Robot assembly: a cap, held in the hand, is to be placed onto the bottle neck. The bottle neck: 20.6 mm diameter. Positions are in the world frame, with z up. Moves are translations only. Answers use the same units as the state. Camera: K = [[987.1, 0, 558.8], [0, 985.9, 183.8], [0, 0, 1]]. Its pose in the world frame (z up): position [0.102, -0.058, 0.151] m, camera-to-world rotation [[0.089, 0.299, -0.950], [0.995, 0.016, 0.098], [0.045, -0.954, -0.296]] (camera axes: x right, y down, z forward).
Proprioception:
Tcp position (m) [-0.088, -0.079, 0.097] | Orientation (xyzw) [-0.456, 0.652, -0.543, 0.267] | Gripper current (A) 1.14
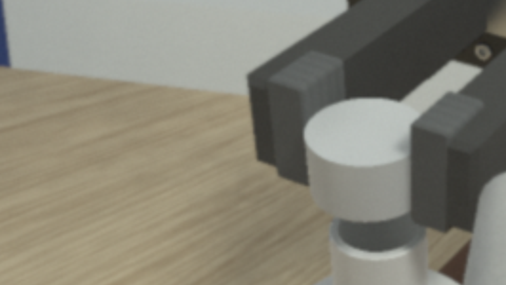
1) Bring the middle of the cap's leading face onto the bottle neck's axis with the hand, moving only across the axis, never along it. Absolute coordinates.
[-0.088, -0.078, 0.097]

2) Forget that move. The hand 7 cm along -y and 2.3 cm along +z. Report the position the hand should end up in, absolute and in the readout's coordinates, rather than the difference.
[-0.088, -0.149, 0.120]
